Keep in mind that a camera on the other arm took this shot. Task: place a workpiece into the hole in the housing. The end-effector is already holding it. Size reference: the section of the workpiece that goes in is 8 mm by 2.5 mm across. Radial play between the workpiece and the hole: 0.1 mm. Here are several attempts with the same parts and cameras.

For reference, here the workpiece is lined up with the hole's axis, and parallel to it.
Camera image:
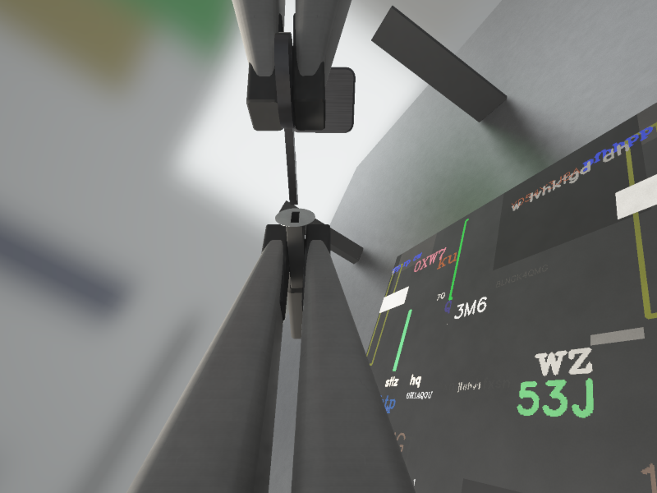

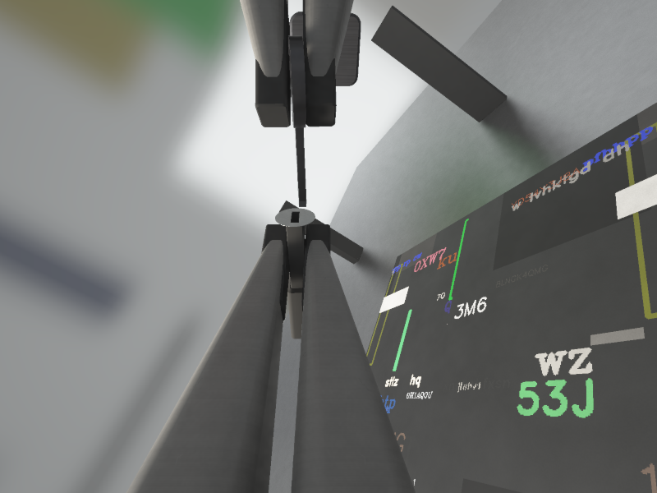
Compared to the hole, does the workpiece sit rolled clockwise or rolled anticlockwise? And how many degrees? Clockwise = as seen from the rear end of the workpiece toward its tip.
5° anticlockwise
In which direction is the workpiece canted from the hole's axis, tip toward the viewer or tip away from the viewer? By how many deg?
6° toward
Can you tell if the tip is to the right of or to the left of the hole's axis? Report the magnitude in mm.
2.7 mm right
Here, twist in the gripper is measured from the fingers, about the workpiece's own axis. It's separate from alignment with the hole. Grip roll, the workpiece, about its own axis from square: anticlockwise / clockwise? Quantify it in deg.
5° anticlockwise
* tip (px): (302, 205)
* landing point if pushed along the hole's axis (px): (303, 217)
